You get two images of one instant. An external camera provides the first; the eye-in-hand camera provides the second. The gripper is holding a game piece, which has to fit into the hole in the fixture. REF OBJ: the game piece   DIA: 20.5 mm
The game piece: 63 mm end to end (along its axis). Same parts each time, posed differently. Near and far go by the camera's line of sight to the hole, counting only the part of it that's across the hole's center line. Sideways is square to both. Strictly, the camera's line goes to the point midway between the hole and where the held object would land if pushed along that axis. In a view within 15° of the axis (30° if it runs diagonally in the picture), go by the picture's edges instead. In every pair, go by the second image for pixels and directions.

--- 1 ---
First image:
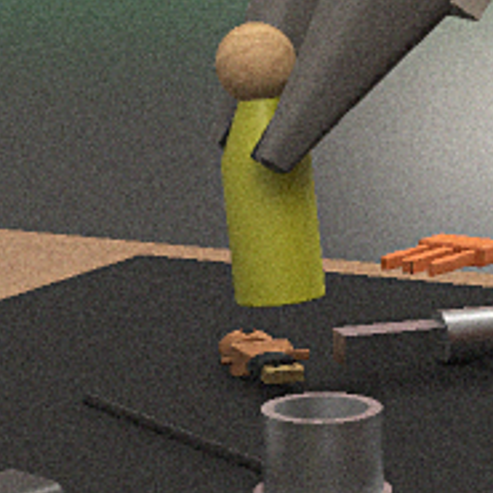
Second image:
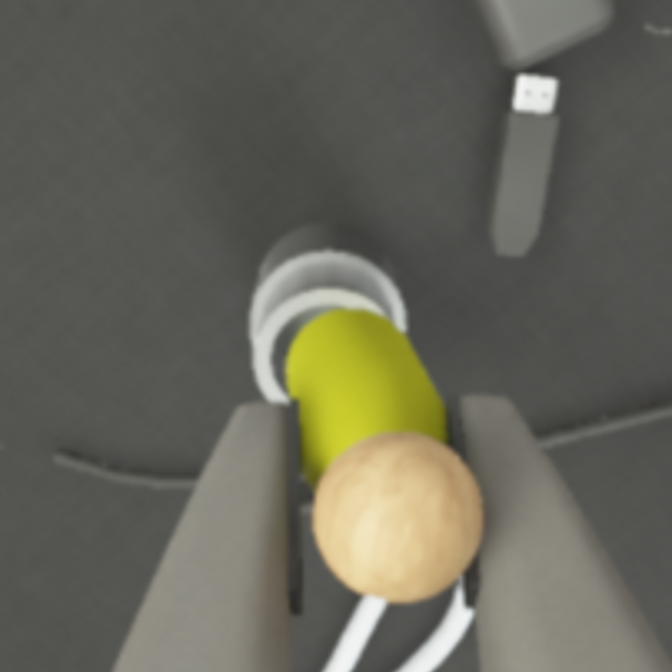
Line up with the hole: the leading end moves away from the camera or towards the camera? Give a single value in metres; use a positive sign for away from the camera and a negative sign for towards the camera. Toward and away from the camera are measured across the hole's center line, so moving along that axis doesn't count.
0.0081
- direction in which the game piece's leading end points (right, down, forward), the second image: [-0.08, -0.27, 0.96]

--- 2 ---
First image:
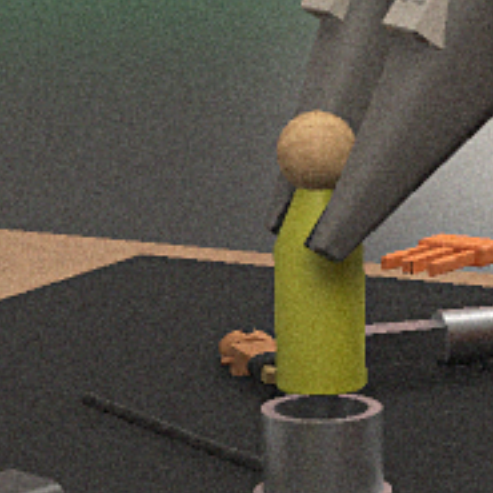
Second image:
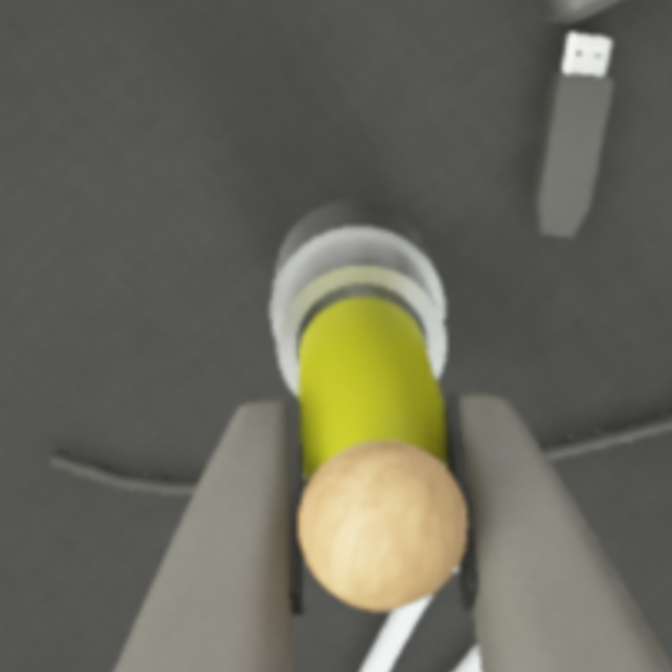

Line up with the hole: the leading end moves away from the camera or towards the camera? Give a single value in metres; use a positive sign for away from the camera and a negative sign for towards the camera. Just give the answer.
0.0000
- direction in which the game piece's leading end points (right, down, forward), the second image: [-0.01, -0.32, 0.95]

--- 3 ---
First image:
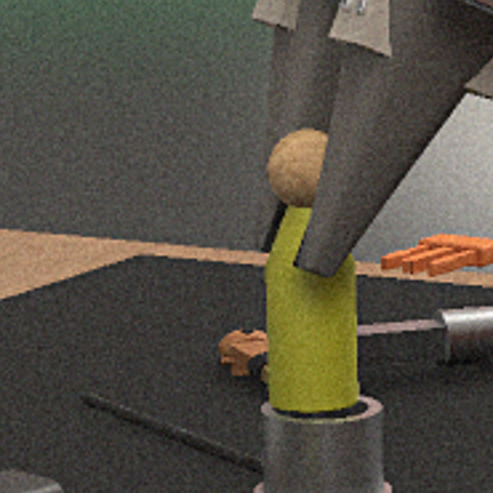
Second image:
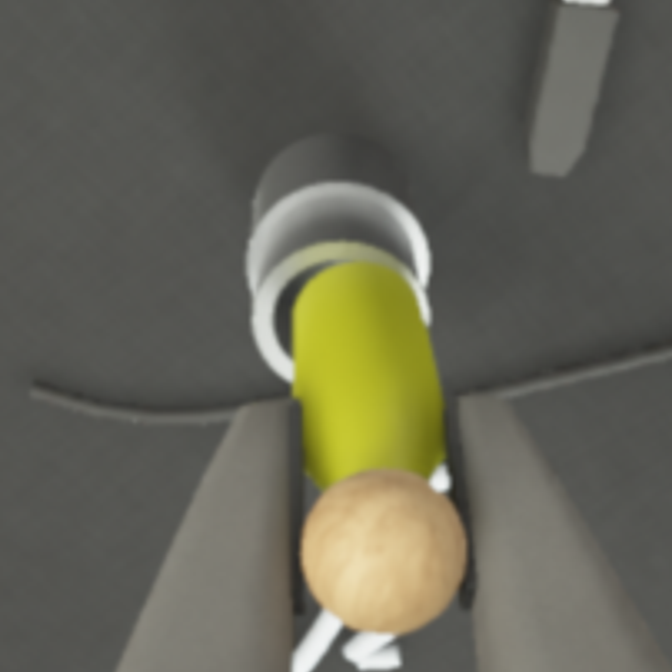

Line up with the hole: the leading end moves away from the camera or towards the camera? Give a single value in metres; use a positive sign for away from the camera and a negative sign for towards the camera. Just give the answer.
0.0007
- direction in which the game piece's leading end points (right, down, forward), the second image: [-0.03, -0.50, 0.87]

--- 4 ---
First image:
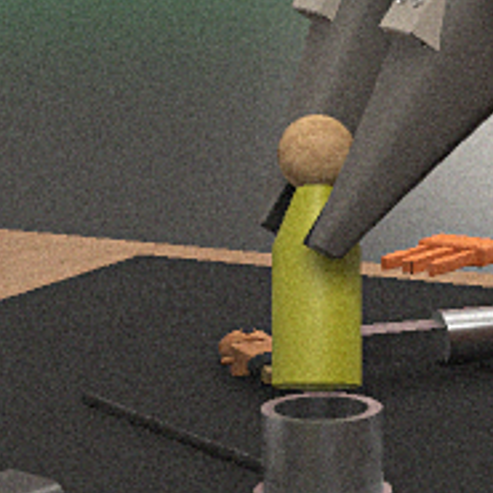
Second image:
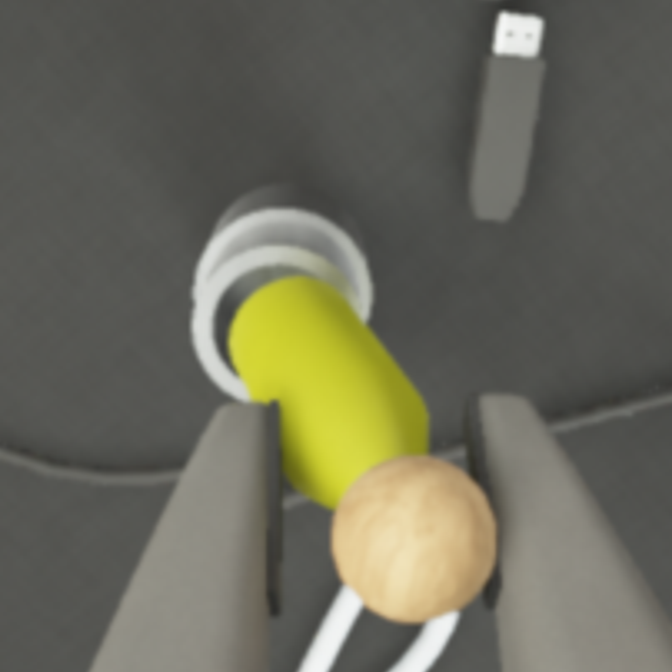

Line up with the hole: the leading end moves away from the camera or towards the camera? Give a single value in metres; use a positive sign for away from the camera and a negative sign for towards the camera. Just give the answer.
0.0006
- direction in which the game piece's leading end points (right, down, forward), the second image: [-0.29, -0.42, 0.86]

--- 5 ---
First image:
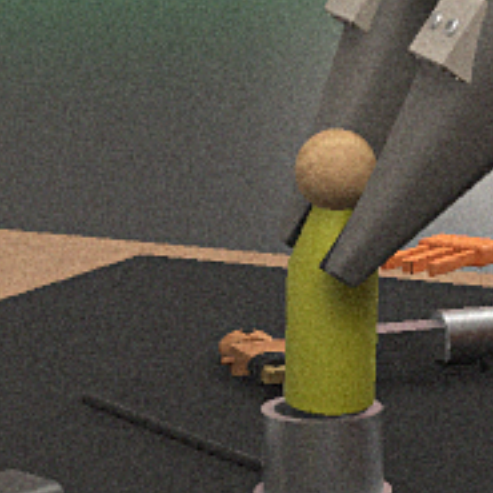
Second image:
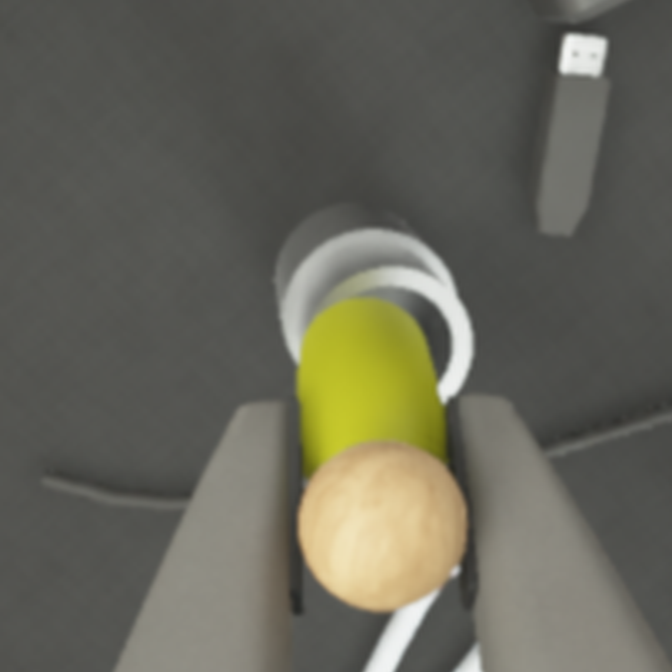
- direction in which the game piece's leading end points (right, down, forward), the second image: [-0.01, -0.32, 0.95]
